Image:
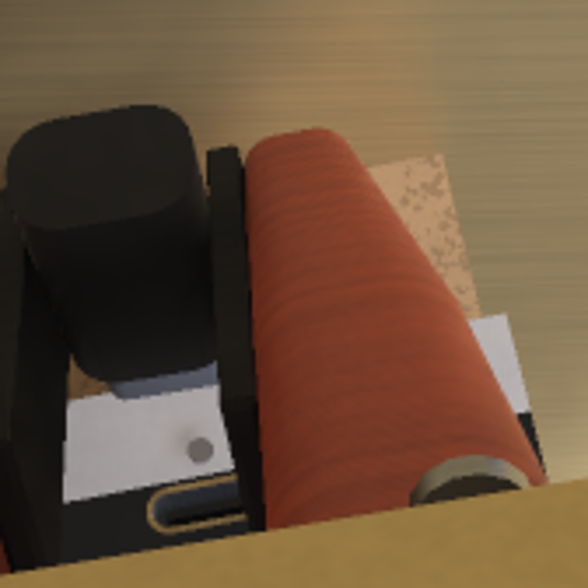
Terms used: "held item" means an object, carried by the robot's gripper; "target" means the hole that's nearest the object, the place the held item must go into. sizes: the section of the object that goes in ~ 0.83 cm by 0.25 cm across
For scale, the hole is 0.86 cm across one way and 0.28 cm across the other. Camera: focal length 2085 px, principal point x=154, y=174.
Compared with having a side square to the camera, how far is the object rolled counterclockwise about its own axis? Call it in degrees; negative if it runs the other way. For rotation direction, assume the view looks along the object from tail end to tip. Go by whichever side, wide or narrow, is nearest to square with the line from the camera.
-10

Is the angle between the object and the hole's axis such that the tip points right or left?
Left

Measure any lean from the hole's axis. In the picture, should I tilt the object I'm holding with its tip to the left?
No

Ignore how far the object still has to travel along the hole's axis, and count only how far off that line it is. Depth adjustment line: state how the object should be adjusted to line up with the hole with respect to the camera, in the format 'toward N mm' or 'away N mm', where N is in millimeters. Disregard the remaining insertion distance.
toward 2.6 mm

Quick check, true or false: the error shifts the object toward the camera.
False

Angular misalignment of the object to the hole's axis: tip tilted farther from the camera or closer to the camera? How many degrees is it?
Closer, 2°

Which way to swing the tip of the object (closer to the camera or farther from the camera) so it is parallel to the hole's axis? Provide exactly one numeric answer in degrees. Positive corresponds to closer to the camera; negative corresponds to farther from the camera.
-2
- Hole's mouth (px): x=209, y=503
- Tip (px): x=169, y=378
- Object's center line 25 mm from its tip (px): x=103, y=177
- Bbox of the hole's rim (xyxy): [152, 478, 265, 527]
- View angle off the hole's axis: 24°
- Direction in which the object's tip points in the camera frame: [0.16, 0.55, 0.82]
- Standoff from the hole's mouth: 15.7 mm
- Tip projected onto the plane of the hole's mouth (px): x=206, y=470
